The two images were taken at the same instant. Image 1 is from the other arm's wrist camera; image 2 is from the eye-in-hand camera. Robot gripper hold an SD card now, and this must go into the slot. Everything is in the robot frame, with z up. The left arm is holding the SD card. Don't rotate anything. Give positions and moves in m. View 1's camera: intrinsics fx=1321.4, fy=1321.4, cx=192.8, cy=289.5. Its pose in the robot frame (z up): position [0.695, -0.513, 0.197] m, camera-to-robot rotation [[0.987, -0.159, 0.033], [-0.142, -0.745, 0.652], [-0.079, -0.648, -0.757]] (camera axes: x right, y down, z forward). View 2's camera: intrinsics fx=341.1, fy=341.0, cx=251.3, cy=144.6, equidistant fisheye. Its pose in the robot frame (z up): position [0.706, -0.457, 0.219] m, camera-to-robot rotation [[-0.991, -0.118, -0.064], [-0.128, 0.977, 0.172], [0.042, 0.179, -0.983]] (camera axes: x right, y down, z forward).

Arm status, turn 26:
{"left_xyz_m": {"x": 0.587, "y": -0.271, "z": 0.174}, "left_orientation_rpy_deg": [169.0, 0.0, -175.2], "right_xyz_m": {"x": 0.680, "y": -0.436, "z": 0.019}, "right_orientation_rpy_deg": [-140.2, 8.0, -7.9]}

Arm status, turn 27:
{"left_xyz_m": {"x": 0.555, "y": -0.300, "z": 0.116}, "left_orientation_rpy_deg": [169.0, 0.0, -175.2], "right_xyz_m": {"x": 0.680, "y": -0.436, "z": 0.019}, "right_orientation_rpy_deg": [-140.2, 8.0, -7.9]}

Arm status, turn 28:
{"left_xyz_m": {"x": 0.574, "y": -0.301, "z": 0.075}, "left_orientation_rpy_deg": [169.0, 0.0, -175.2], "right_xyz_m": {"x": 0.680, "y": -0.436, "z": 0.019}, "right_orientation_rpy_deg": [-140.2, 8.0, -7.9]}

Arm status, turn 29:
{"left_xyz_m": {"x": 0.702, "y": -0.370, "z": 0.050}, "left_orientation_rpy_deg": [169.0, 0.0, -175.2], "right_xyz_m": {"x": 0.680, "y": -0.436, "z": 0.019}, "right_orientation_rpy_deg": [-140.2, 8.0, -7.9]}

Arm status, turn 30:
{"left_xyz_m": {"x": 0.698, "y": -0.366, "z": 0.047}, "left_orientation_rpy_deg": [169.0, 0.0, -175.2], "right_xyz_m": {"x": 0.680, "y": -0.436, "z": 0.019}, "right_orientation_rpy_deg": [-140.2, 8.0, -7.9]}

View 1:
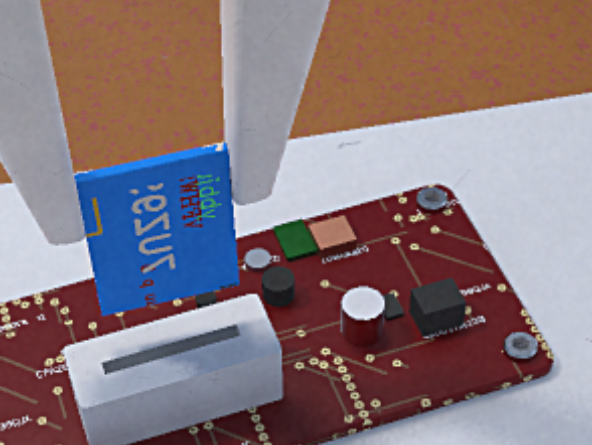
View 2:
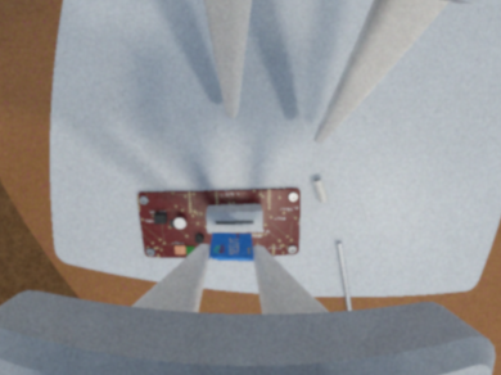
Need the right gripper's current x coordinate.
0.680 m

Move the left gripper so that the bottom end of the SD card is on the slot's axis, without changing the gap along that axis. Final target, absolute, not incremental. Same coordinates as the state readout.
{"x": 0.697, "y": -0.370, "z": 0.047}
